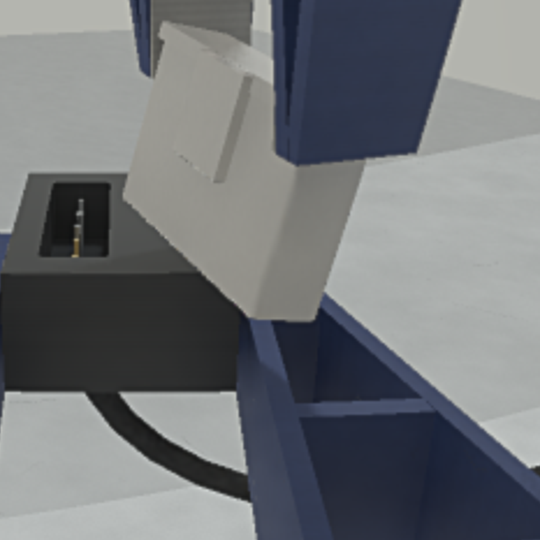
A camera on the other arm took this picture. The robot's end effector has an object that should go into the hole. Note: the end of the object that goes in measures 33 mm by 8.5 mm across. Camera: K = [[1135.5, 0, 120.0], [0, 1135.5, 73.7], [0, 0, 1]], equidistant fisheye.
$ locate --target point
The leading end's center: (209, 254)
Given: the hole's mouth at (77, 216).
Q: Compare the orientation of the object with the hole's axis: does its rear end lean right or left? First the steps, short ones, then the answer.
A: Leading end at (209, 254)
20 mm back along its center line: (259, 89)
If it were straight, that would be at (213, 82)
The difference has a component of 45.8 px right
At about 9.07 px/mm, that's 45.8 / 9.07 = 5.0 mm
Its rear end leans asin(5.0 / 20) = 14° that way, so its leading end points left
Answer: right
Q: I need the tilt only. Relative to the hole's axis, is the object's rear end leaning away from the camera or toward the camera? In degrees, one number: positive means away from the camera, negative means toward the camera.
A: -1
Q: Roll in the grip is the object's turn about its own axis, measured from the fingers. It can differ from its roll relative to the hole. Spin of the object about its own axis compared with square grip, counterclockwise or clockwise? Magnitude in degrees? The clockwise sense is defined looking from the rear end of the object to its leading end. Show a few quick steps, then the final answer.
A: Across its leading end, its midline runs from (177, 252) to (240, 257)
Square in the fingers, that would run from (176, 250) to (242, 259)
So it's rolled about 7° counterclockwise
Answer: counterclockwise, 7 degrees
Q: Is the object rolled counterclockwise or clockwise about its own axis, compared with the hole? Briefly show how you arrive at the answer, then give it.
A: Across its leading end, its midline runs from (177, 252) to (240, 257)
Matched to the hole, that would run from (174, 246) to (245, 263)
So it's rolled about 24° counterclockwise
Answer: counterclockwise
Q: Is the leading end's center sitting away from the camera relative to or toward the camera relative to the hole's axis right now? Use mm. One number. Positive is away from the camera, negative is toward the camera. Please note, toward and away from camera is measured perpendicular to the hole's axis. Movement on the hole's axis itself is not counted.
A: -26.9
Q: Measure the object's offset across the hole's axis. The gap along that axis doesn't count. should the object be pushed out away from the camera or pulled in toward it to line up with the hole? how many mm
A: pushed out away from the camera, 26.9 mm
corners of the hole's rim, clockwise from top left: (52, 182), (110, 182), (108, 257), (37, 257)
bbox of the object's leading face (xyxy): [119, 196, 316, 322]
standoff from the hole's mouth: 4.1 mm
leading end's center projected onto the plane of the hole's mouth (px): (209, 288)
